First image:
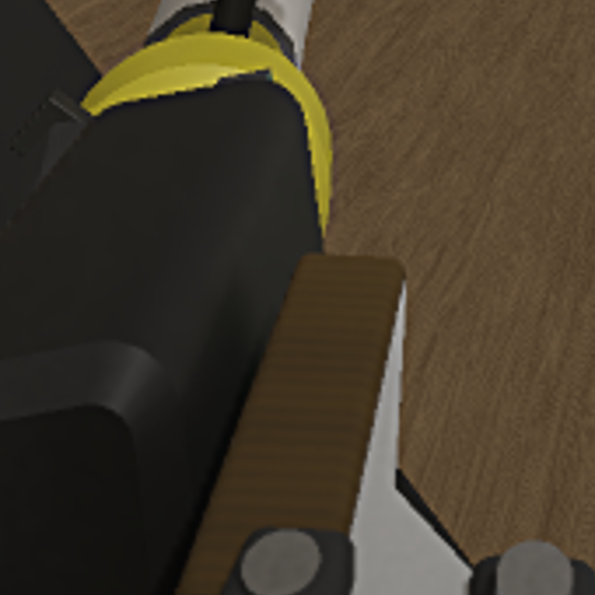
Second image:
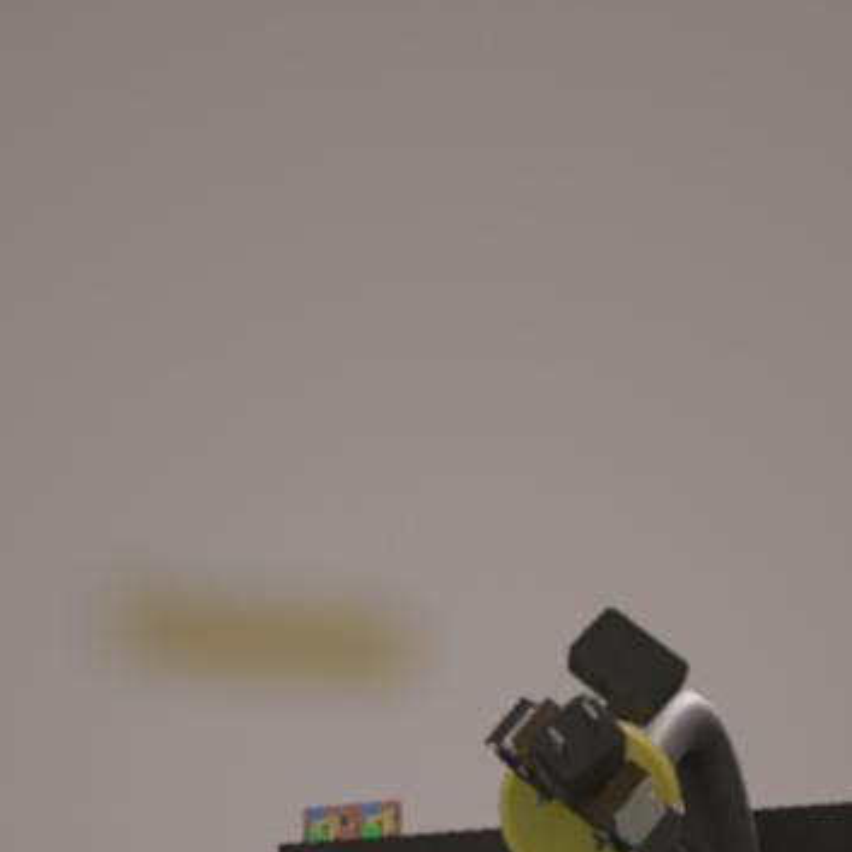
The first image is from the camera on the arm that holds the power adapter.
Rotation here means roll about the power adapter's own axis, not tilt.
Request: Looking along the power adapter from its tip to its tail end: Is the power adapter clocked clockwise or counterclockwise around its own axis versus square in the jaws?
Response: clockwise
